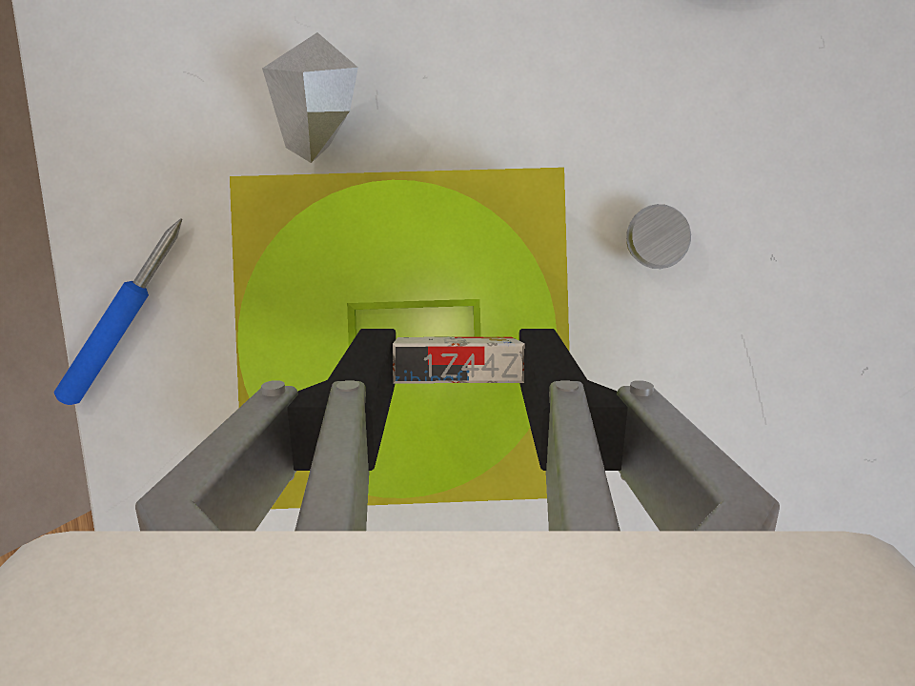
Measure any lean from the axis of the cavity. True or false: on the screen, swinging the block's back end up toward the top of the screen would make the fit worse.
False
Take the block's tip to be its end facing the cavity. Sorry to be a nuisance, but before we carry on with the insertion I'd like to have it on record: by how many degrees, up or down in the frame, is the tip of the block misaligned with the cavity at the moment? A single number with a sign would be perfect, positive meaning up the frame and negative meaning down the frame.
+3.2°
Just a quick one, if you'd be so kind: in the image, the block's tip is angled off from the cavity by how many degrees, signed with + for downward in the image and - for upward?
-3.2°
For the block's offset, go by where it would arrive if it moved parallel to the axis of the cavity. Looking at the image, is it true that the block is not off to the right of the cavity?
No
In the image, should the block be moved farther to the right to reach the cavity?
No
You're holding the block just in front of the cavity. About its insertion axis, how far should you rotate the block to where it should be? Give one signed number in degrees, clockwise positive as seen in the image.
-1.9°
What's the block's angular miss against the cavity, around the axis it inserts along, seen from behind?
1.9 degrees clockwise
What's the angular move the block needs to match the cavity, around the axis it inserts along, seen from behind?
1.9 degrees counterclockwise
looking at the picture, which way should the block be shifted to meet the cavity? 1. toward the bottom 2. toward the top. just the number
2
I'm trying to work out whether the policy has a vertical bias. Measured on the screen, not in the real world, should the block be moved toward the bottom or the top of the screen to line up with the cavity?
Top
